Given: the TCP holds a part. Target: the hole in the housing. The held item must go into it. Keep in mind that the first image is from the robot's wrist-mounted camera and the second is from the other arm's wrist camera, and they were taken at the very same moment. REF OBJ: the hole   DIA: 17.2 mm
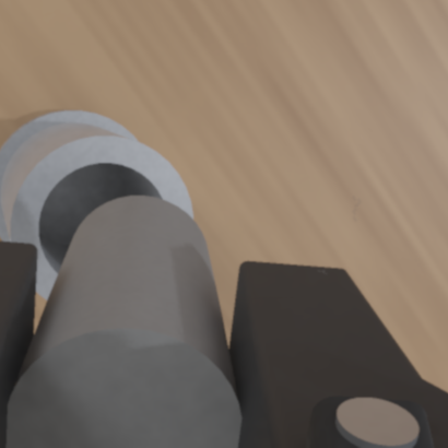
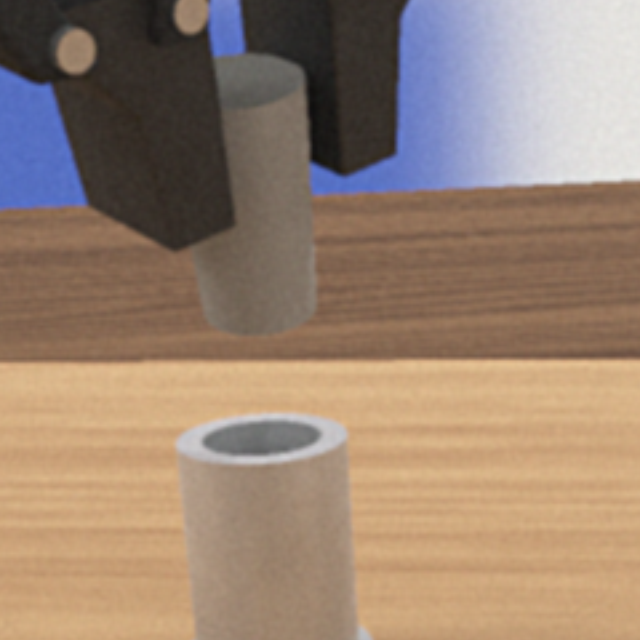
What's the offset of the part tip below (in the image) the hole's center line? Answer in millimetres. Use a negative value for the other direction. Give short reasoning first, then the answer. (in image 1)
Tip at [139, 261], hole at [104, 227]
Gap along the axis ≈ 18.6 mm
Pushed straight in, it lands at [112, 232]
Its miss has a component of 4.9 px down in the image
Scale that way ≈ 7.47 px/mm
Offset = 4.9 / 7.47 = 0.7 mm
=> 0.7
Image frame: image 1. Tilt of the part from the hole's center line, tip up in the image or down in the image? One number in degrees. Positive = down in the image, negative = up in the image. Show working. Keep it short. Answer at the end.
Tip at [139, 261]
30 mm back along its center line: [125, 417]
If it were straight, that would be at [214, 340]
The difference has a component of 74.3 px down in the image
At about 12.38 px/mm, that's 74.3 / 12.38 = 6.0 mm
Its back end leans asin(6.0 / 30) = 12° that way, so its tip points up in the image
=> -12
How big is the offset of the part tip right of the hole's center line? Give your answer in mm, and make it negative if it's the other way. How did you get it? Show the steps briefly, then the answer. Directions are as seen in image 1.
Tip at [139, 261], hole at [104, 227]
Gap along the axis ≈ 18.6 mm
Pushed straight in, it lands at [112, 232]
Its miss has a component of 7.4 px right
Scale that way ≈ 7.56 px/mm
Offset = 7.4 / 7.56 = 1.0 mm
=> 1.0
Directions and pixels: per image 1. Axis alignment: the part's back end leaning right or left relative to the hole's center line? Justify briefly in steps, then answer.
Tip at [139, 261]
30 mm back along its center line: [125, 417]
If it were straight, that would be at [214, 340]
The difference has a component of 85.3 px left
At about 12.61 px/mm, that's 85.3 / 12.61 = 6.8 mm
Its back end leans asin(6.8 / 30) = 13° that way, so its tip points right
=> Left
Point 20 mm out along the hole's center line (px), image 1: [133, 258]
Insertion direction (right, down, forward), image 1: [-0.29, -0.12, 0.95]
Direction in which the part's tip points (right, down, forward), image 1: [-0.06, -0.32, 0.94]
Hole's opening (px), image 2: [262, 437]
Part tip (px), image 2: [260, 307]
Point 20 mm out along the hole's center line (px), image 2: [251, 298]
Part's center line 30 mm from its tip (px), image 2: [234, 97]
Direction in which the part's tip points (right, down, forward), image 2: [0.03, 0.77, 0.63]
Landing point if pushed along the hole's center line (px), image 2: [270, 436]
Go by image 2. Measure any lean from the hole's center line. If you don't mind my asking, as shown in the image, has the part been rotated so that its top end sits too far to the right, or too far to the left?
Its top end sits 2° too far to the left.
